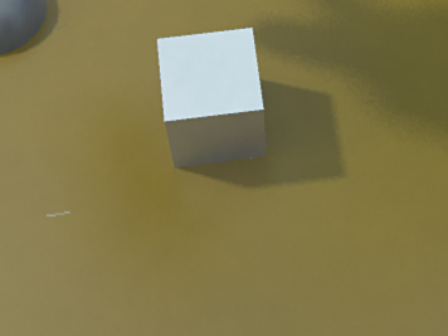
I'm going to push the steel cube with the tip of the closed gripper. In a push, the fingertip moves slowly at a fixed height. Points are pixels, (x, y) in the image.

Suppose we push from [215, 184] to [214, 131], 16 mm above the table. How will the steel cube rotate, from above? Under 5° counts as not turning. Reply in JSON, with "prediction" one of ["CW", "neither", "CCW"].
{"prediction": "neither"}
